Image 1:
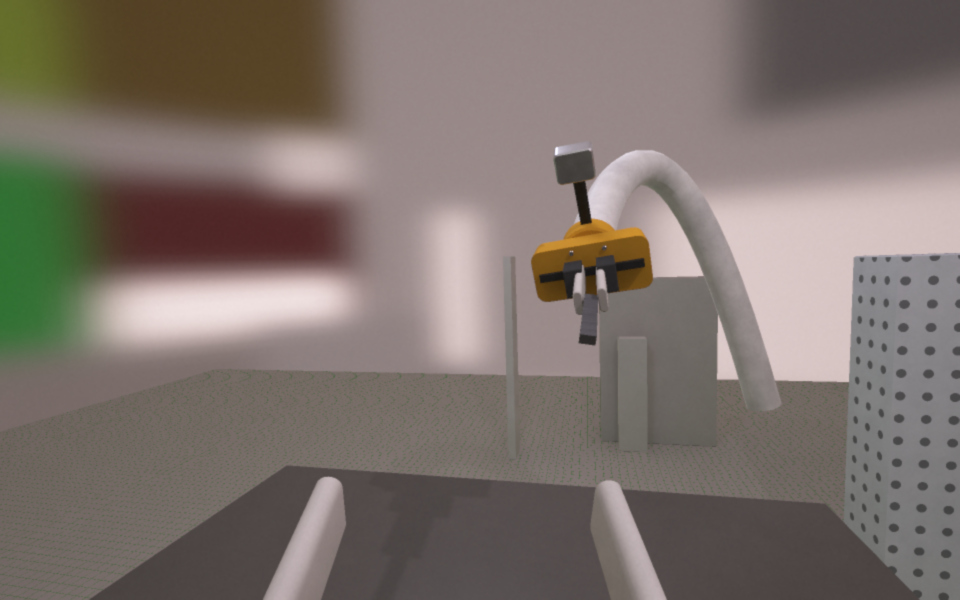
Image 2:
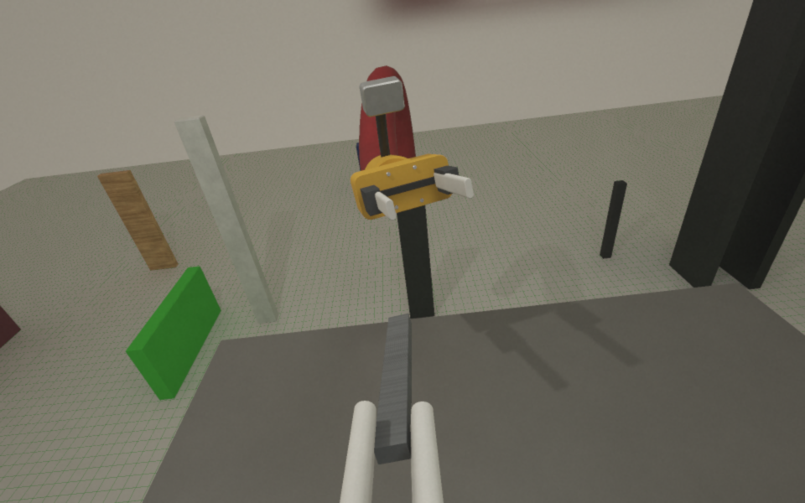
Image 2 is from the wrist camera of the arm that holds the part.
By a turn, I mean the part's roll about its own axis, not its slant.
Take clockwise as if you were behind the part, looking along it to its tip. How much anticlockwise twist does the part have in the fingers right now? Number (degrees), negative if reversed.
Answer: +16

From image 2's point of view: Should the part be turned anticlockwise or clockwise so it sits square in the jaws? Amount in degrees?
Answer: 16° clockwise

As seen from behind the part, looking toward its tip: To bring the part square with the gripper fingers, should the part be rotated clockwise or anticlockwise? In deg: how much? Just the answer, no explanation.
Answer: 16° clockwise

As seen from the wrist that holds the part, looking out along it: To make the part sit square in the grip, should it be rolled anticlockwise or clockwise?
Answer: Clockwise
